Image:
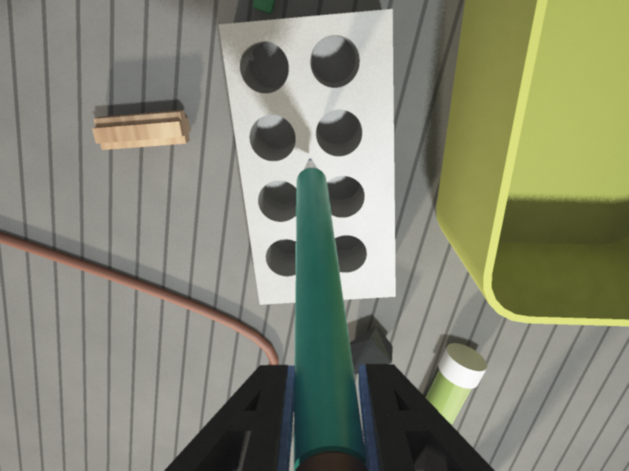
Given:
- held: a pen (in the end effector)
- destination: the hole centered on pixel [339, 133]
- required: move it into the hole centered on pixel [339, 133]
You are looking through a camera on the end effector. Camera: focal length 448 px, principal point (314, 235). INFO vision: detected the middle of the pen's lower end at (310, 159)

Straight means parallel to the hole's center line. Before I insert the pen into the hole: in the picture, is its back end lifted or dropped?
Dropped
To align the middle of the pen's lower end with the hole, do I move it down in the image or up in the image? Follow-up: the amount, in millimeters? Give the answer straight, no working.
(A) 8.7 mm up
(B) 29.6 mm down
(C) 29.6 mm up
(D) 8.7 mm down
A
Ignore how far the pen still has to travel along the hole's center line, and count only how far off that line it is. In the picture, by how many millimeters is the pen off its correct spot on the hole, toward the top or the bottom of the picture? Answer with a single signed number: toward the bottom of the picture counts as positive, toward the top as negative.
+8.7 mm
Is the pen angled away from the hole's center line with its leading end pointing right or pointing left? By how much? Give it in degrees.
left, 2.8°
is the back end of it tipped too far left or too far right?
right
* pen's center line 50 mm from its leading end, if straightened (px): (305, 203)
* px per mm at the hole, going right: 2.7
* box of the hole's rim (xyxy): [315, 109, 362, 156]
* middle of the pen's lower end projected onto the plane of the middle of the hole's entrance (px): (310, 156)
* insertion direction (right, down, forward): [0.02, -0.39, 0.92]
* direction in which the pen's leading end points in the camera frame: [-0.03, -0.49, 0.87]
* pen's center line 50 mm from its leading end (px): (314, 223)
